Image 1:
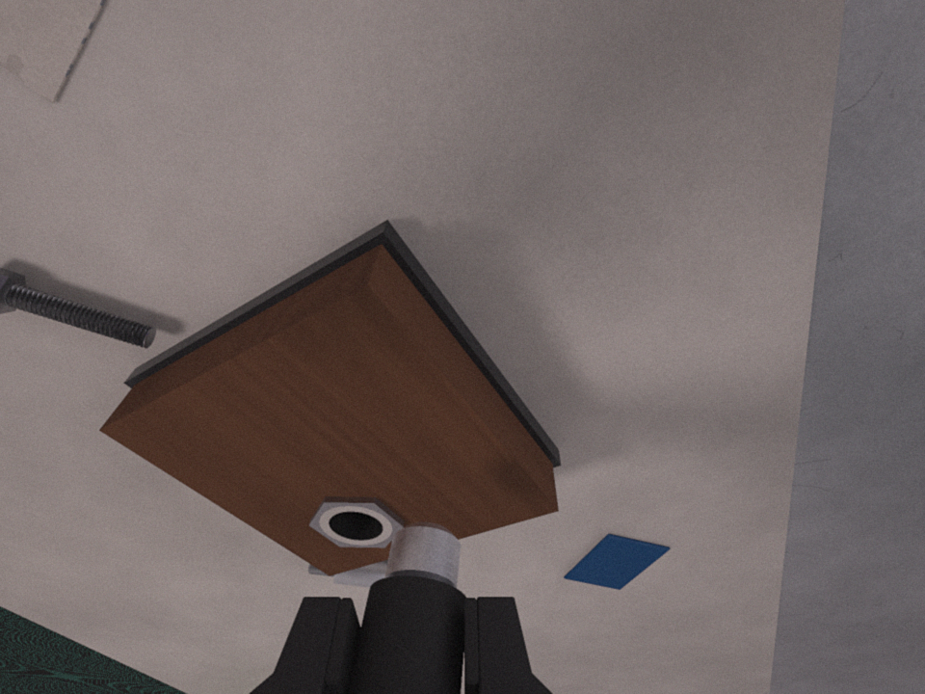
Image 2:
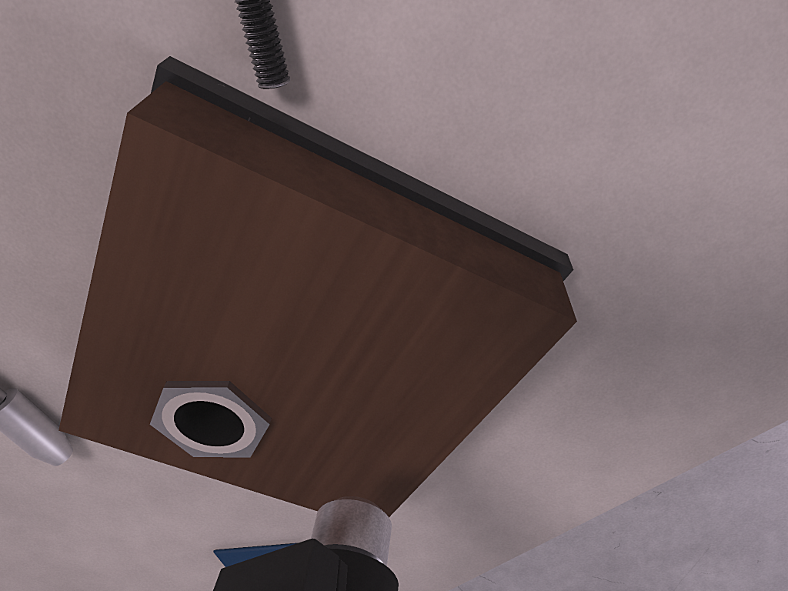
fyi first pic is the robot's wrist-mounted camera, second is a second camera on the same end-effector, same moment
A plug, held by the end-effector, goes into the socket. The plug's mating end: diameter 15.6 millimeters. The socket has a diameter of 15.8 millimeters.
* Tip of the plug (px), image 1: [428, 533]
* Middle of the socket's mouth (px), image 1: [356, 526]
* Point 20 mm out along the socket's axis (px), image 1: [340, 597]
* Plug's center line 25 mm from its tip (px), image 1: [409, 656]
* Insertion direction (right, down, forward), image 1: [0.03, -0.64, 0.77]
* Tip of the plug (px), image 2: [355, 512]
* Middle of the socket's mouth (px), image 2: [209, 424]
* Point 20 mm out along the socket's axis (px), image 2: [178, 504]
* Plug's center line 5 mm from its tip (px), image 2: [351, 534]
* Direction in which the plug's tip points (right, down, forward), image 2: [0.11, -0.58, 0.80]
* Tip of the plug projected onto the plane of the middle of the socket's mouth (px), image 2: [362, 447]
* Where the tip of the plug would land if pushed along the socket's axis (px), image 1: [433, 474]
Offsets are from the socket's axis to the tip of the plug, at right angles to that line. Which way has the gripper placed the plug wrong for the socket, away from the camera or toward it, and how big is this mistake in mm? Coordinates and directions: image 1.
Toward the camera, 30 mm.
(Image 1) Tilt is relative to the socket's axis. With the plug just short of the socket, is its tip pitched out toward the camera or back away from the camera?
Out toward the camera
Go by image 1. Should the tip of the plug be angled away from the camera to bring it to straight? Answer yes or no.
yes
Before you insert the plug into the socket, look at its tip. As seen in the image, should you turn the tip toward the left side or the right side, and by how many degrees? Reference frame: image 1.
The left side, 3 degrees
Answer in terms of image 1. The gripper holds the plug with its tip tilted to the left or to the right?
The tip is tilted to the right.
